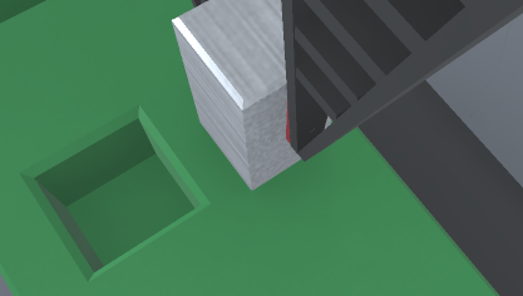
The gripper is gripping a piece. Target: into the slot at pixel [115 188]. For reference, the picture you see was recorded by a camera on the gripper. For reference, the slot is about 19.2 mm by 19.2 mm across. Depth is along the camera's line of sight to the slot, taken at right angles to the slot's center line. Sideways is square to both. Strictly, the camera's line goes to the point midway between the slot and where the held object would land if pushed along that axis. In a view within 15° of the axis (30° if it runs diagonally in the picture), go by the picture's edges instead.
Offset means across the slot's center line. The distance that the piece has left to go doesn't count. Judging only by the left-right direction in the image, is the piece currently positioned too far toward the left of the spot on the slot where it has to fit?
No

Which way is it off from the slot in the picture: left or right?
Right

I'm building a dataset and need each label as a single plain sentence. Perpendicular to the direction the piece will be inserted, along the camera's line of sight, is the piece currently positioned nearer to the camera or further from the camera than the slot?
It is positioned further from the camera.
